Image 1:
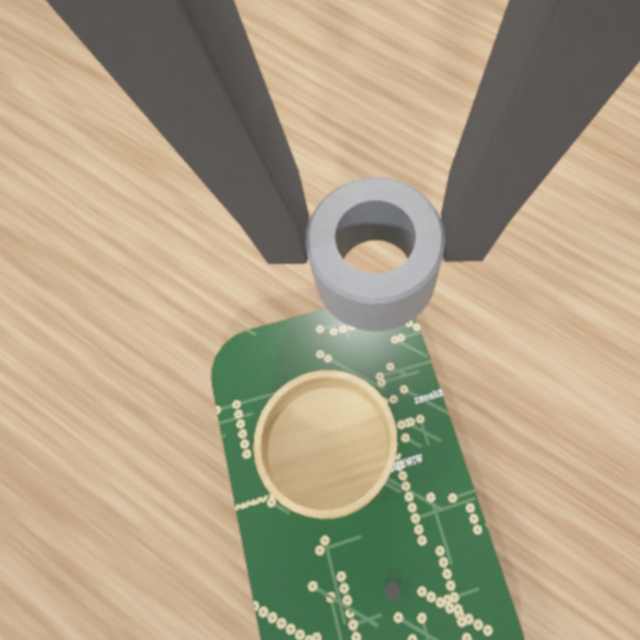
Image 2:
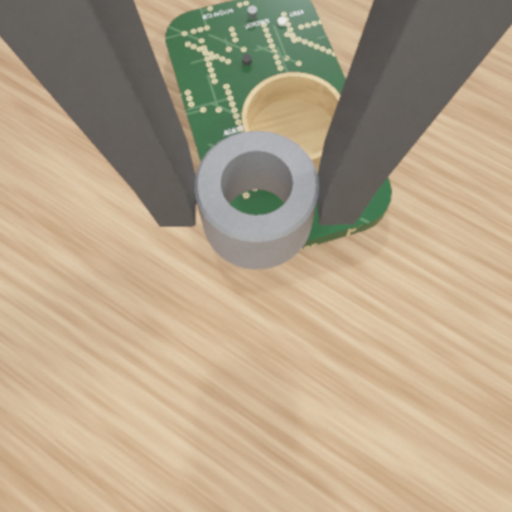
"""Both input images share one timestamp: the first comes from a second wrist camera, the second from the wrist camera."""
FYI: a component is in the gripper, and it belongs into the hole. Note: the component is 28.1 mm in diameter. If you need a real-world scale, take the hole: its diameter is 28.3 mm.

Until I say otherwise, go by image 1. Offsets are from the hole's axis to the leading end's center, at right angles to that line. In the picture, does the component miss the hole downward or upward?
It misses upward in the picture.
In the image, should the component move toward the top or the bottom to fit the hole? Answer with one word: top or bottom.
bottom
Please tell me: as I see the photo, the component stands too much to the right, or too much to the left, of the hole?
Too much to the right
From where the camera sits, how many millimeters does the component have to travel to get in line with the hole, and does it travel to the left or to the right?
10.3 mm, to the left
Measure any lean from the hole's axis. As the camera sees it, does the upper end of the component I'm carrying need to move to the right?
Yes
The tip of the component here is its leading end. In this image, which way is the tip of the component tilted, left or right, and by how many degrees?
Right, 2 degrees
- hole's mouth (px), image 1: [325, 440]
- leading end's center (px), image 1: [375, 272]
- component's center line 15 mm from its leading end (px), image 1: [375, 245]
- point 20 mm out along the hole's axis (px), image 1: [320, 426]
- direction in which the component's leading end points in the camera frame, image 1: [-0.02, 0.39, 0.92]
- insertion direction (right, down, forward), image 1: [-0.05, 0.40, 0.91]
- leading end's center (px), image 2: [257, 217]
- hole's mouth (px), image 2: [294, 115]
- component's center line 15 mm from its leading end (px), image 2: [256, 191]
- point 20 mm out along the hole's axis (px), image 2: [296, 73]
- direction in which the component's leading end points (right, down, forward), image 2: [-0.02, 0.39, 0.92]
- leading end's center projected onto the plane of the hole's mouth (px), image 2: [258, 230]
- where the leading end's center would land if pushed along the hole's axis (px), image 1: [374, 286]
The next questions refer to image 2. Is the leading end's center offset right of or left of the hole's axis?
left
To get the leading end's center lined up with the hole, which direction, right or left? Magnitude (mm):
right, 10.5 mm
